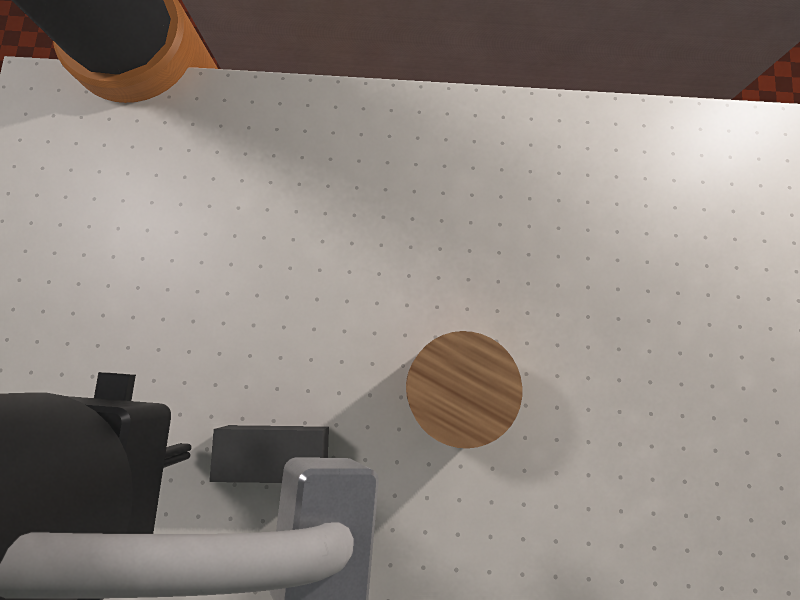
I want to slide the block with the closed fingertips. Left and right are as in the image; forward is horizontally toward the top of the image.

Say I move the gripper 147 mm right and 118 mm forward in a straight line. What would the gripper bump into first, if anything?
The block
